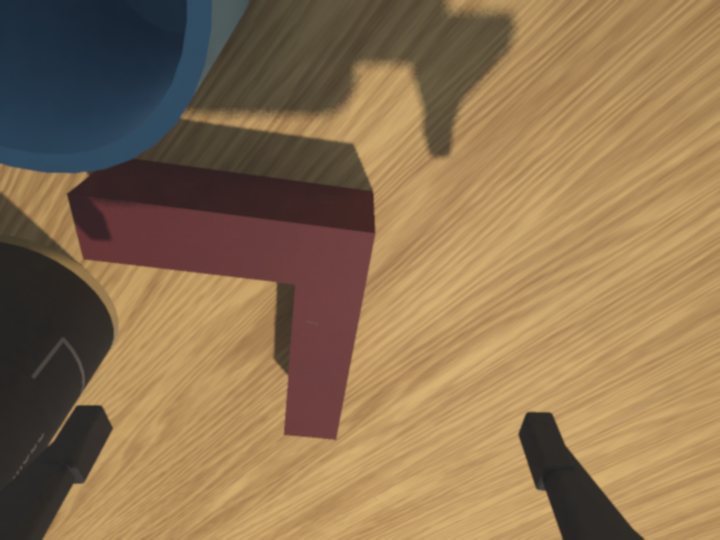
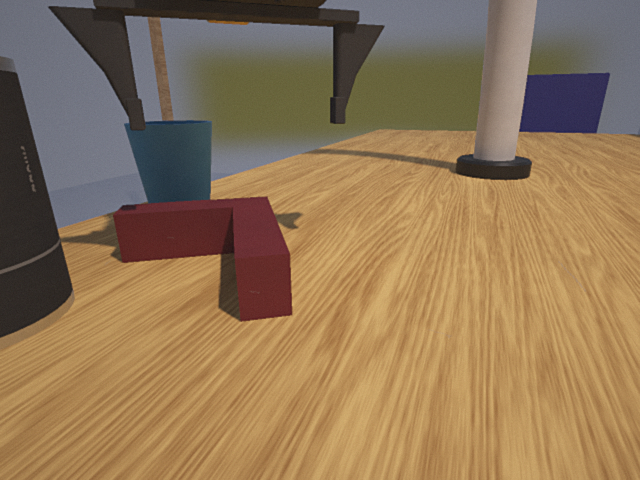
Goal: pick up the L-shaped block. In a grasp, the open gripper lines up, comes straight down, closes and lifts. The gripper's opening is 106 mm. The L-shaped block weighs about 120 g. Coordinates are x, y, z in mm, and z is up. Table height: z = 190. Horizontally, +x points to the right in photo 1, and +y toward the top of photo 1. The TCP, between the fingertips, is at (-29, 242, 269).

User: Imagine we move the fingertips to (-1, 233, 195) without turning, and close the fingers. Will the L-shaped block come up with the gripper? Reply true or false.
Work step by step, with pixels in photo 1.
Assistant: Open fingertips: (270, 276) and (532, 280)
Their height above the table: 5 mm
Way in: clear.
The fingers overlap it by 25 mm from their tips.
Width at the pads: 23 mm
Once gripped, the pads press on it head-on.
Weight: about 120 g
Center of mass: (281, 287), 18 mm horizontally from the middle of where it's gripped
The pads can hold that.
Answer: true

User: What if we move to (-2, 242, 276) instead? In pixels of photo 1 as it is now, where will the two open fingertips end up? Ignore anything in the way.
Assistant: (204, 441) and (636, 447)

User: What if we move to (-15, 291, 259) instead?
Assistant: (123, 229) and (621, 238)
